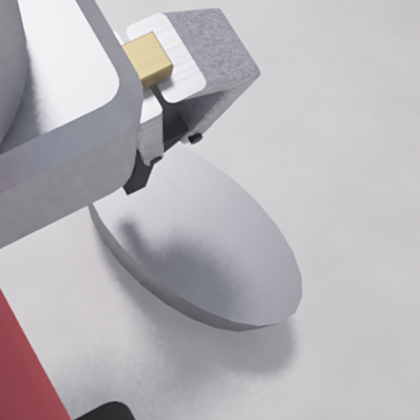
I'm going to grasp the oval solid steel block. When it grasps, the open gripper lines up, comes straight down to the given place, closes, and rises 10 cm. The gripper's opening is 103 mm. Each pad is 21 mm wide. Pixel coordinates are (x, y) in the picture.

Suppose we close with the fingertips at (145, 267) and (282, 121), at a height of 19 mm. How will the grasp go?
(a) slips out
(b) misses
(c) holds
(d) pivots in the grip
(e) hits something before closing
e
